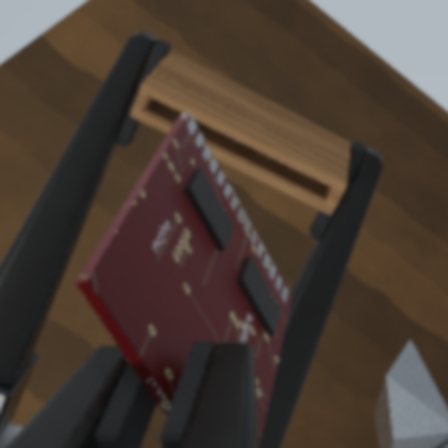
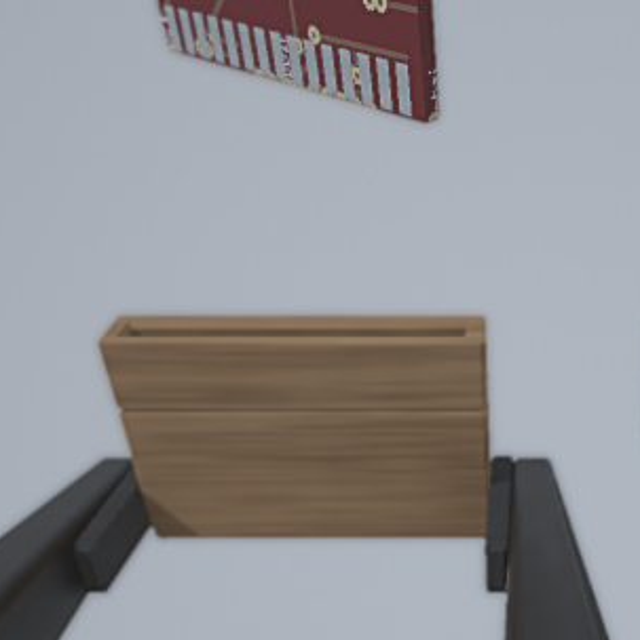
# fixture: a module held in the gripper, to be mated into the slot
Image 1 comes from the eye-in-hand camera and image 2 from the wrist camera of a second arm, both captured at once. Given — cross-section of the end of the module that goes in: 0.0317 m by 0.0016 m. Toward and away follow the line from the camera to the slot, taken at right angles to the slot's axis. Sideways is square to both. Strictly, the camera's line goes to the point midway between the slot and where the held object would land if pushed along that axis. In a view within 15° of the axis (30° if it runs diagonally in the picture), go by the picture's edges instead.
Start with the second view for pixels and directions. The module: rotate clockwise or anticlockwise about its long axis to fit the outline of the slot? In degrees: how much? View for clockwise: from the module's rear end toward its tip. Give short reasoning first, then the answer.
Across its tip, its midline runs from (284, 85) to (299, 80)
Matched to the slot, that would run from (290, 86) to (294, 80)
So it's rolled about 39° clockwise
Final answer: 39° anticlockwise

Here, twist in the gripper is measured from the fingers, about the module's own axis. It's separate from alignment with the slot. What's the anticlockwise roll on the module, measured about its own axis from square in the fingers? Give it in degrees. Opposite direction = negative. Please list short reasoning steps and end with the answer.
Across its tip, its midline runs from (284, 85) to (299, 80)
Square in the fingers, that would run from (282, 84) to (301, 81)
So it's rolled about 22° anticlockwise
Final answer: 22

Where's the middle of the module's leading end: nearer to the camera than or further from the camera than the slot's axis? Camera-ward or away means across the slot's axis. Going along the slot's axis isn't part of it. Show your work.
The second view: tip at (292, 83), slot at (296, 329)
The first view: tip at (238, 211), slot at (240, 150)
Let g be the gap along the axis, d the offset away from the second view's camera, and s the offset to the right in the second view
s ≈ 2.9 mm
In the second view it looks 19.6 mm out along the axis: 0.9 g + 0.43 d - 0.01 s = 19.6
In the first view it looks 8.1 mm out along the axis: 0.33 g - 0.92 d - 0.21 s = 8.1
Solving: g = 22.5 mm, d = -1.4 mm
Final answer: nearer

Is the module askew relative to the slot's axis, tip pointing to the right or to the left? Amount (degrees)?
1° right

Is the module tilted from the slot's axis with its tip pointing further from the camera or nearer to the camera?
further

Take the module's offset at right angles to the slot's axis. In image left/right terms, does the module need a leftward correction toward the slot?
Yes

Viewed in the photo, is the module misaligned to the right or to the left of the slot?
Right
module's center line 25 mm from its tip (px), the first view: (208, 292)
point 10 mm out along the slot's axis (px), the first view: (232, 170)
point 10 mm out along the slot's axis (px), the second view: (279, 227)
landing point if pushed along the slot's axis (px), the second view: (327, 331)
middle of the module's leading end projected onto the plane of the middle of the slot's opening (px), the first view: (256, 162)

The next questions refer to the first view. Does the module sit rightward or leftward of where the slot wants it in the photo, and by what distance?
Rightward, 3.1 mm

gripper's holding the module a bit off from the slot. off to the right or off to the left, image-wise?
to the right
